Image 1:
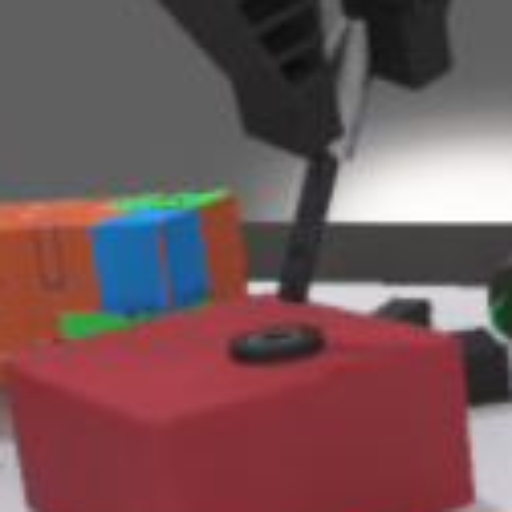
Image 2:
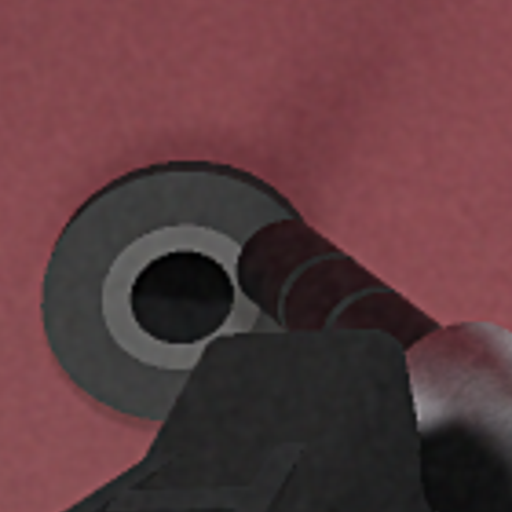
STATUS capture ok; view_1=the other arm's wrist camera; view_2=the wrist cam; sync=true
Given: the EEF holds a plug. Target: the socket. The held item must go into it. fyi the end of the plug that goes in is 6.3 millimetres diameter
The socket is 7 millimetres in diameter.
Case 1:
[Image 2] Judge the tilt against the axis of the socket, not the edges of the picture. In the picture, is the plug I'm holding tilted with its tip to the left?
Yes

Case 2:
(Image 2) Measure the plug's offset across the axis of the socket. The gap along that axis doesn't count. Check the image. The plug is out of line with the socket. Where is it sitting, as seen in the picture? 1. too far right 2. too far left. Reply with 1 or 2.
1

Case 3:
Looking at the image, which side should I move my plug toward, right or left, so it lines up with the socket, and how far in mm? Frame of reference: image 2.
Left, 6 mm

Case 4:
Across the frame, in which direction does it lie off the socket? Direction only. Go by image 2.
right

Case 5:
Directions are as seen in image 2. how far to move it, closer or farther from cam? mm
farther, 5 mm

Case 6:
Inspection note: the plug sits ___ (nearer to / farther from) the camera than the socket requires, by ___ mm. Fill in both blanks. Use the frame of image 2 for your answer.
Nearer to, 5 mm

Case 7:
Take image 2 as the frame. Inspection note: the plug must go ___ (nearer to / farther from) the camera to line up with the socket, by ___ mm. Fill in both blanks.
Farther from, 5 mm
